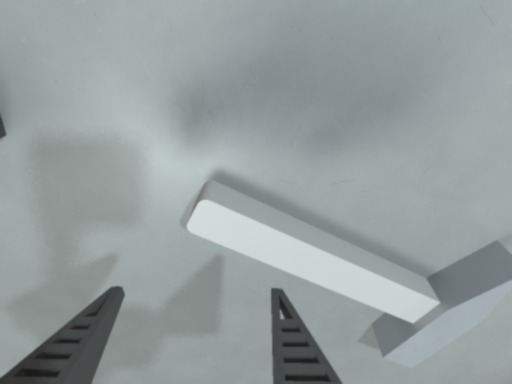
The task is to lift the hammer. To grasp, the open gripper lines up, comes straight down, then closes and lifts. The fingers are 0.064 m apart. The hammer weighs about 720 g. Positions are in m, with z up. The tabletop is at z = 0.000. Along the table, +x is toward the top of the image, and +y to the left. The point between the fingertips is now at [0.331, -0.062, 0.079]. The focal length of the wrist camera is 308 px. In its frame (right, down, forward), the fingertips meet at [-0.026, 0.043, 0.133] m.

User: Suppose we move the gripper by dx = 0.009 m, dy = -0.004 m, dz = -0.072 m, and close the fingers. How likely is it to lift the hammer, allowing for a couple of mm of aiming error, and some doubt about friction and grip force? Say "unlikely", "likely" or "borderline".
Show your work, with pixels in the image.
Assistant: Open fingertips: [171, 188] and [275, 189]
Their height above the table: 0.007 m
Way in: clear.
The fingers overlap it by 0.015 m from their tips.
They meet a corner or a slope.
That's too steep for friction to hold.
Answer: unlikely

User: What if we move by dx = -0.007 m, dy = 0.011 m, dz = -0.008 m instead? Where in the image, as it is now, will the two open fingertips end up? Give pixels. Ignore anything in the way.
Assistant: [111, 286] and [247, 287]

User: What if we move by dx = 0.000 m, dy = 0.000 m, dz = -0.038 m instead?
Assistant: [150, 234] and [269, 235]

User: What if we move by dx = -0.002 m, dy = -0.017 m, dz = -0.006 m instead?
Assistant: [166, 283] and [307, 285]

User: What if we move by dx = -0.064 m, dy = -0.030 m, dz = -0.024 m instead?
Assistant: [211, 331] and [316, 333]
